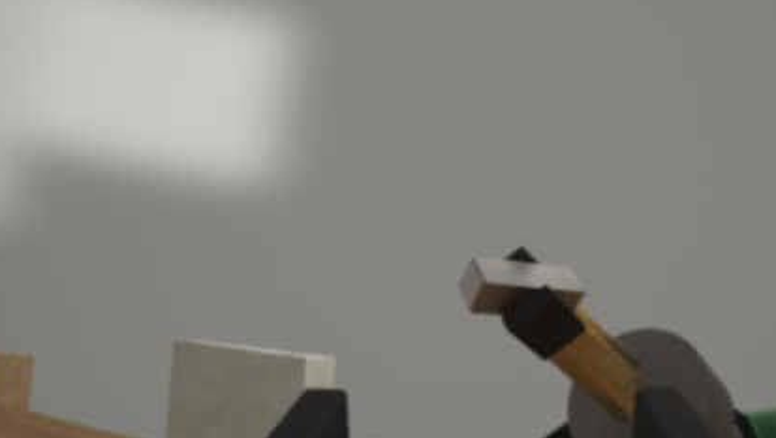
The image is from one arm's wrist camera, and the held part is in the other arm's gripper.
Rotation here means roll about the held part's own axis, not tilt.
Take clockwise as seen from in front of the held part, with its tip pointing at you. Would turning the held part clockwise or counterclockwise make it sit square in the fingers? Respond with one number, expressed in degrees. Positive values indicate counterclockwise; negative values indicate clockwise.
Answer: 0
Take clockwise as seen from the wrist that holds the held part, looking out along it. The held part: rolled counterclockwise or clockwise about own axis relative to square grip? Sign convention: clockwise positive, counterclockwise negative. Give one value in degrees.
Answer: 0
